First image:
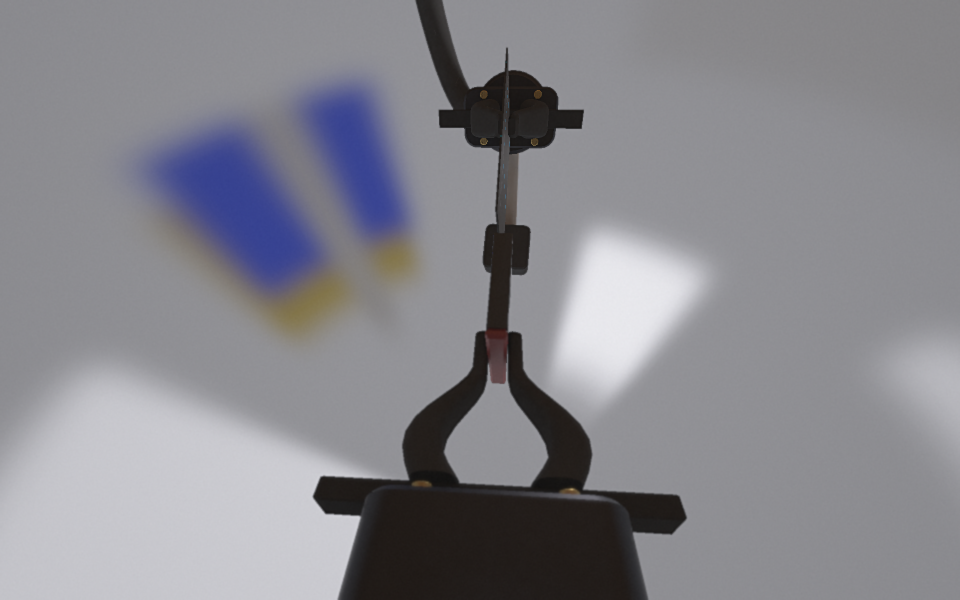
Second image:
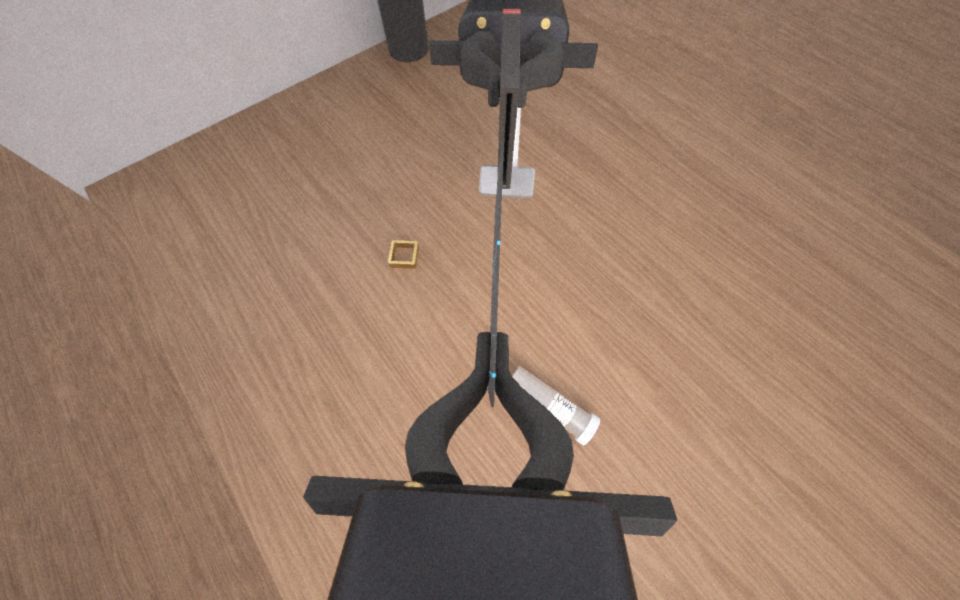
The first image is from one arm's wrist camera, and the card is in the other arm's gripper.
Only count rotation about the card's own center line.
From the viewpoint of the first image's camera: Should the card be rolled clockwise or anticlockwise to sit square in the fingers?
Clockwise
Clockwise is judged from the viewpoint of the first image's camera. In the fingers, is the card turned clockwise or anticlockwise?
Anticlockwise
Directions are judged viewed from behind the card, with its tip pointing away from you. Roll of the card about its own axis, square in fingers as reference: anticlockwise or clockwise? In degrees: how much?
Clockwise, 2°
